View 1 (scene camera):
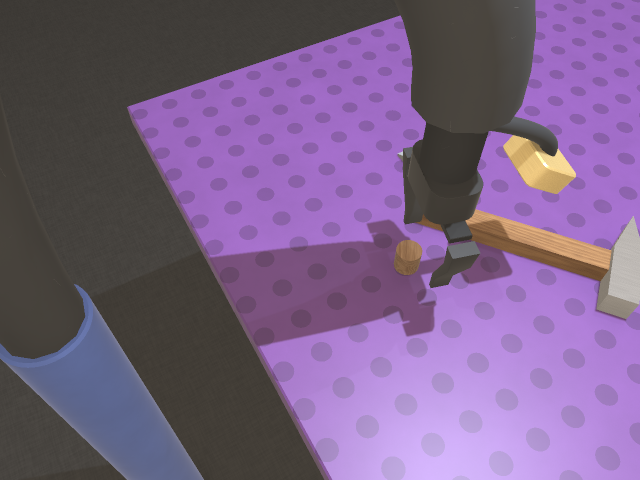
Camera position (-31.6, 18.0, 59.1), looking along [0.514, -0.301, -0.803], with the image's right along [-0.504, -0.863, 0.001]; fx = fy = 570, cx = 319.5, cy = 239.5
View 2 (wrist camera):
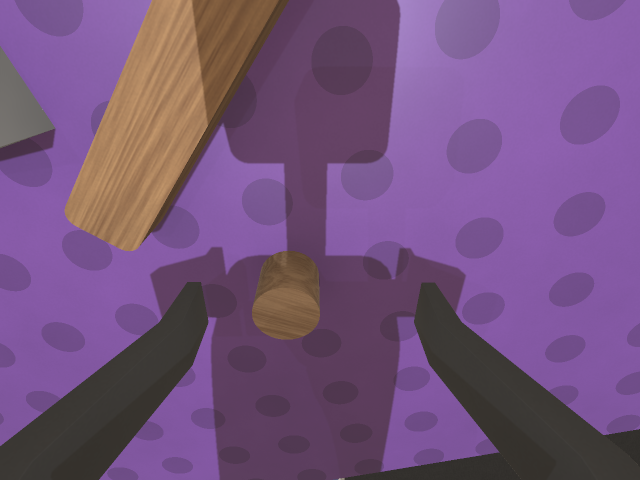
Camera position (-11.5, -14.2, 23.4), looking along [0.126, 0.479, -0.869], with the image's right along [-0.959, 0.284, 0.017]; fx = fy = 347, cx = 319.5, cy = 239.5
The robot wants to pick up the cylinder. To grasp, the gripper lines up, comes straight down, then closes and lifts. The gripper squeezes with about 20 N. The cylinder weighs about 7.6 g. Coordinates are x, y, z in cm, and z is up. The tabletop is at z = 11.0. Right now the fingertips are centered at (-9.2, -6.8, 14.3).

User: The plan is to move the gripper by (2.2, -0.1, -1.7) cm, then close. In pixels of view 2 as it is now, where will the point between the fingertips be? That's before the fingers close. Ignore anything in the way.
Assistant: (258, 286)

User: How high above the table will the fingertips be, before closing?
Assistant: 1.6 cm

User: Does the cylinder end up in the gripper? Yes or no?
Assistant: Yes
